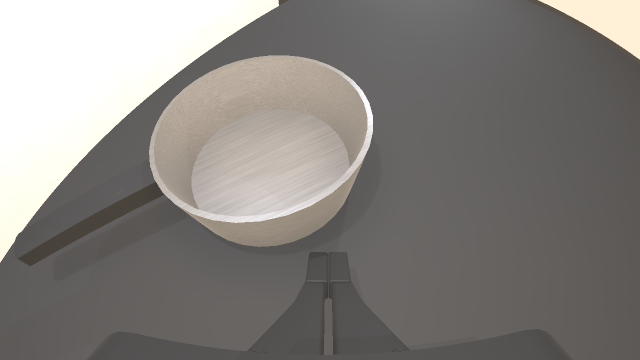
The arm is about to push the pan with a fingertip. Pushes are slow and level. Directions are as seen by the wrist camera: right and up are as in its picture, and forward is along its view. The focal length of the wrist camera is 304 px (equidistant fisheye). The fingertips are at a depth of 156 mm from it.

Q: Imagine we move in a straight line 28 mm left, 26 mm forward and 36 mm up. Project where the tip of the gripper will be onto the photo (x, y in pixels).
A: (280, 190)

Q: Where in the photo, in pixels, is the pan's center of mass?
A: (252, 156)

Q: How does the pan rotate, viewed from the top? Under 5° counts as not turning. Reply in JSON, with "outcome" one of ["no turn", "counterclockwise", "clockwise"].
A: {"outcome": "no turn"}

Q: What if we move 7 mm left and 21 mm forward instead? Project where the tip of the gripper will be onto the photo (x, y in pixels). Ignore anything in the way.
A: (315, 251)

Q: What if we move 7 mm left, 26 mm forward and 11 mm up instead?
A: (315, 231)

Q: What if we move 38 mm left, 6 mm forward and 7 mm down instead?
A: (259, 268)

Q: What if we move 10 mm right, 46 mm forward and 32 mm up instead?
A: (341, 195)

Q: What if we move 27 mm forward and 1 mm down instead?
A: (326, 249)

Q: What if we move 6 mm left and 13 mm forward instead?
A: (317, 254)

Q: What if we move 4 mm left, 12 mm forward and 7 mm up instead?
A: (320, 242)
